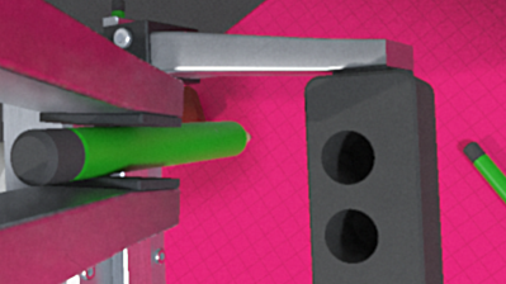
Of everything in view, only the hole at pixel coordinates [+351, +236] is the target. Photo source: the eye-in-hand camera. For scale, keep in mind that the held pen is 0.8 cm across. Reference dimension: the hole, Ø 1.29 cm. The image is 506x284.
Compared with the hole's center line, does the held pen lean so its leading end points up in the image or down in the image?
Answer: Up
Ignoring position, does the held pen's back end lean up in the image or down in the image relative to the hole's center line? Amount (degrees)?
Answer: Down, 2 degrees
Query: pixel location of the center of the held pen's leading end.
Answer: [250, 136]
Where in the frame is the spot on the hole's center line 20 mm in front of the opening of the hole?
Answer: [330, 247]
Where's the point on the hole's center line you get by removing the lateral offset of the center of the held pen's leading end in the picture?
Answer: [349, 237]
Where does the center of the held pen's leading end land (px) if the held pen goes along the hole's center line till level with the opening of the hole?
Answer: [252, 136]
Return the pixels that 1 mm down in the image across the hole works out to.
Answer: 4.3
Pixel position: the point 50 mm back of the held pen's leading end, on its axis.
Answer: [158, 145]
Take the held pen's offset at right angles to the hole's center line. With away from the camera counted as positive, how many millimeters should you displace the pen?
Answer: -19 mm
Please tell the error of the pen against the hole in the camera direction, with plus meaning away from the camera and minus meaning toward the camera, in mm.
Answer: +19 mm
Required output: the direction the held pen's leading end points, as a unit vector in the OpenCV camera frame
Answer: [0.37, -0.03, 0.93]
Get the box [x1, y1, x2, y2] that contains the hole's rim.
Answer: [324, 209, 378, 263]
